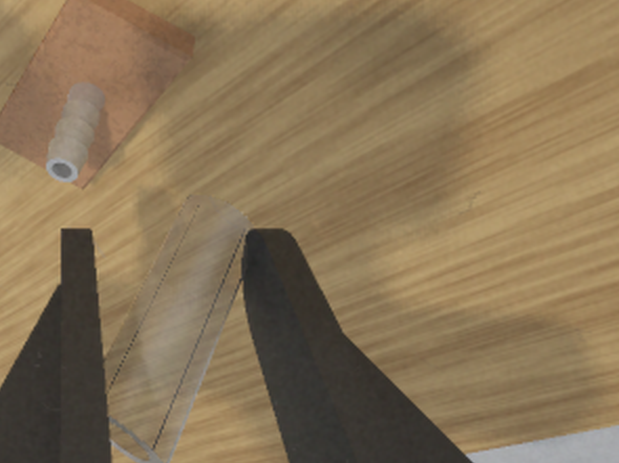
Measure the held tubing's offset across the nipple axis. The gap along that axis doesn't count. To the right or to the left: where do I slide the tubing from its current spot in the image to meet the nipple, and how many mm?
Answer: To the left, 29.2 mm

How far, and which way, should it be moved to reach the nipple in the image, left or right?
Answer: 29.2 mm left

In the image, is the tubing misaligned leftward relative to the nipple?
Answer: No

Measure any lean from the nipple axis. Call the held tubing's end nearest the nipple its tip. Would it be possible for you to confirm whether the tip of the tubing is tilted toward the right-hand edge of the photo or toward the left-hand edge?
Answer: It is tilted toward the right-hand edge.

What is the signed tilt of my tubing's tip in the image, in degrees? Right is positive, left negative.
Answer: 16.2°

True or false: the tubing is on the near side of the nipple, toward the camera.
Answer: True

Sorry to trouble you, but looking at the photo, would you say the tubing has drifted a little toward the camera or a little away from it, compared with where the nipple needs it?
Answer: toward

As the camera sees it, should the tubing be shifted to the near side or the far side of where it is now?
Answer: the far side

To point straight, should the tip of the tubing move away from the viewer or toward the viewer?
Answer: away

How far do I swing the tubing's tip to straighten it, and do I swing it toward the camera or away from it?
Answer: 10.0°, away from the camera
